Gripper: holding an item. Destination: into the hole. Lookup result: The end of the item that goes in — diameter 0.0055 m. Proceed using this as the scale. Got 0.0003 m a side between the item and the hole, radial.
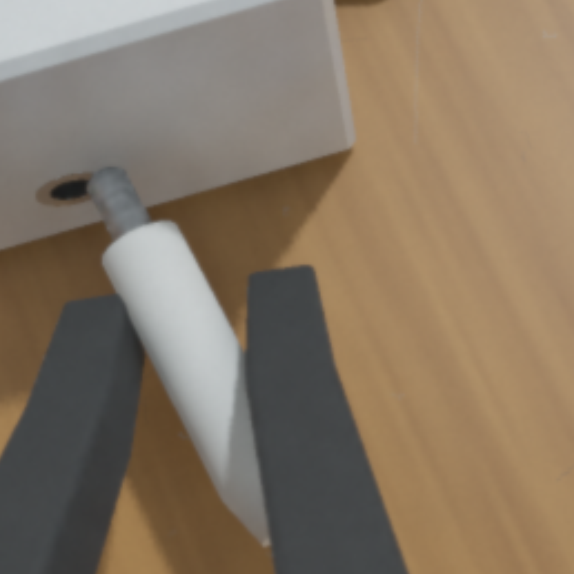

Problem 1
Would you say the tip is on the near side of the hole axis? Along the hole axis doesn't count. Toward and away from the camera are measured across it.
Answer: yes

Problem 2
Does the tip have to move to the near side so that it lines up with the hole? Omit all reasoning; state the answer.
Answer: no

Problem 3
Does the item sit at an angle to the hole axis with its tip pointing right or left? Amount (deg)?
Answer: left, 12°

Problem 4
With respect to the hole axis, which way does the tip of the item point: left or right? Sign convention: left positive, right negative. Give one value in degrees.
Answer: 12

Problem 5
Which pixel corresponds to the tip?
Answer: (103, 175)

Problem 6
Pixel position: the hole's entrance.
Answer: (72, 189)

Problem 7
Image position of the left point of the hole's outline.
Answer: (49, 194)

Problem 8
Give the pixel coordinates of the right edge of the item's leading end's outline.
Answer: (117, 169)

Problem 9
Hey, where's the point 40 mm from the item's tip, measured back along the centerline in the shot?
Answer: (242, 443)

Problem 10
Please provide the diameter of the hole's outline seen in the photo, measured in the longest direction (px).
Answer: 47 px

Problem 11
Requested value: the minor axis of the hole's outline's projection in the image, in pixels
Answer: 19 px

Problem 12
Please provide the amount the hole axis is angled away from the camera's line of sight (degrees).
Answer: 66°

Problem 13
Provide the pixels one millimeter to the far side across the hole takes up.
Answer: 3.1

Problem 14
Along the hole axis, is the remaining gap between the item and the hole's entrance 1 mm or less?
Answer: yes

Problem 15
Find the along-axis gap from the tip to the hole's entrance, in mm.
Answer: 1 mm

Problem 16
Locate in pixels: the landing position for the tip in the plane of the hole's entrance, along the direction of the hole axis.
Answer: (102, 171)
